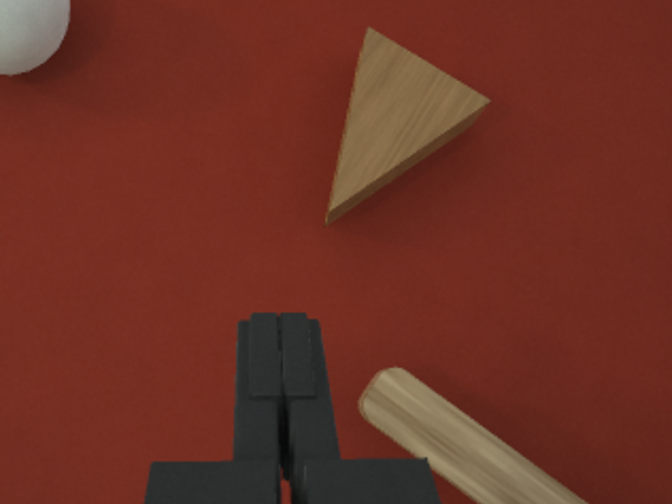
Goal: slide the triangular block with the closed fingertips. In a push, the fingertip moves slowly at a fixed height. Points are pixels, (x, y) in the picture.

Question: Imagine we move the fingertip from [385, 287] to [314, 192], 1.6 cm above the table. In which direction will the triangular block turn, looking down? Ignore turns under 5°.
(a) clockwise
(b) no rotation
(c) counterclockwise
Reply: a
